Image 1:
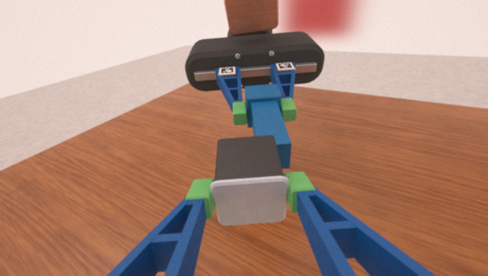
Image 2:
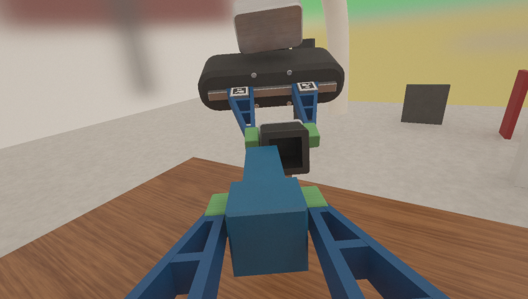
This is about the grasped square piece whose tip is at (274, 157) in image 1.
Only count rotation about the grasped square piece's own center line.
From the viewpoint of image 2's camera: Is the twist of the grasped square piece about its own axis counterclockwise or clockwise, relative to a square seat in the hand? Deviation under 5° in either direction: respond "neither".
neither
